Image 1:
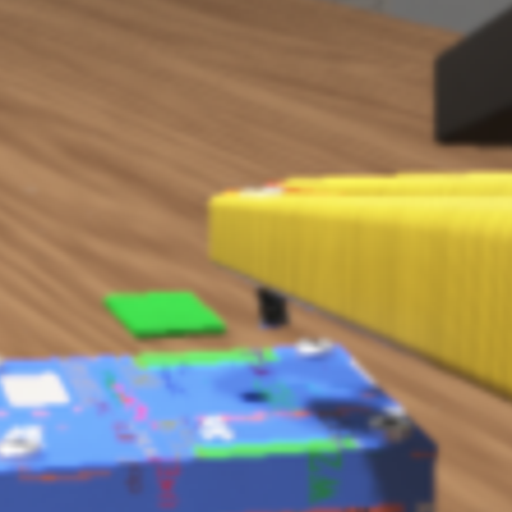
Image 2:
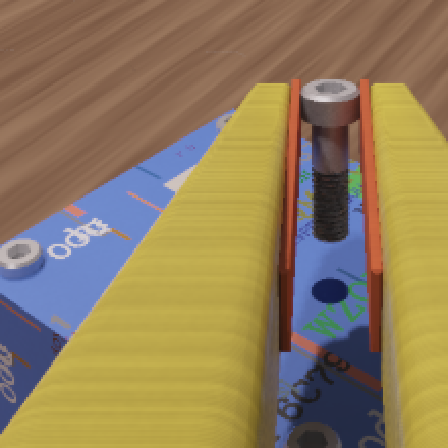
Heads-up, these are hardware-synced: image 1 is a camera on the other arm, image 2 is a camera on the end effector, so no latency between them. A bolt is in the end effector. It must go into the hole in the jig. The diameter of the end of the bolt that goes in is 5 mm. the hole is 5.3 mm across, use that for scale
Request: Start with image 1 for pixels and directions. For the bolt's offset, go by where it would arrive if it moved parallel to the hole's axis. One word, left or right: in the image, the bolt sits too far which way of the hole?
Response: right

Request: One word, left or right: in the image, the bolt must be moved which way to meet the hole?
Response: left

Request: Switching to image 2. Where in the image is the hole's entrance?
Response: [330, 291]

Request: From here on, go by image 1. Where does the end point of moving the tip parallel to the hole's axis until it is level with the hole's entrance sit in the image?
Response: [274, 402]

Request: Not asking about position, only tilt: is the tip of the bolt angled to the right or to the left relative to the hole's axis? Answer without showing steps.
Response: right

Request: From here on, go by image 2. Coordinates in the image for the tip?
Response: [330, 234]

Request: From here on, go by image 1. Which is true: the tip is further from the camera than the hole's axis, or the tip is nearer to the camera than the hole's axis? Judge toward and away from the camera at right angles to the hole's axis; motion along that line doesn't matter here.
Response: nearer

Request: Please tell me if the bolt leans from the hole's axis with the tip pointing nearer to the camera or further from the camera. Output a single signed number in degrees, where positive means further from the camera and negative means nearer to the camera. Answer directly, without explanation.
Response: -6

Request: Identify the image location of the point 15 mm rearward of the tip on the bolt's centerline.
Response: [263, 225]

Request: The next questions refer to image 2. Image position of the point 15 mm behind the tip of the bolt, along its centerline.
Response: [330, 125]

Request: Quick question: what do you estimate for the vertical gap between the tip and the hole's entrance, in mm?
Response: 11.8

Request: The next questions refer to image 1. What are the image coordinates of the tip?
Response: [275, 326]

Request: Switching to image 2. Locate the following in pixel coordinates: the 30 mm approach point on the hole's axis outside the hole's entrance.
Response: [330, 96]

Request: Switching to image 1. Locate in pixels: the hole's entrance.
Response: [255, 397]

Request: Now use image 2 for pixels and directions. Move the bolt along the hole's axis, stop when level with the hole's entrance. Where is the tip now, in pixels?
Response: [330, 309]
